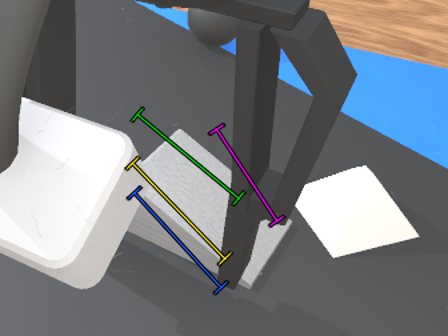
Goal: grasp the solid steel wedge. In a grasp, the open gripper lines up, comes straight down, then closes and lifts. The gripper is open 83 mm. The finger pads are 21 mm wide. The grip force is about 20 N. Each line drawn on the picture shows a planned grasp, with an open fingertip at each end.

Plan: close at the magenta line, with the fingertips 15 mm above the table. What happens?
It slips out of the fingers as they lift.
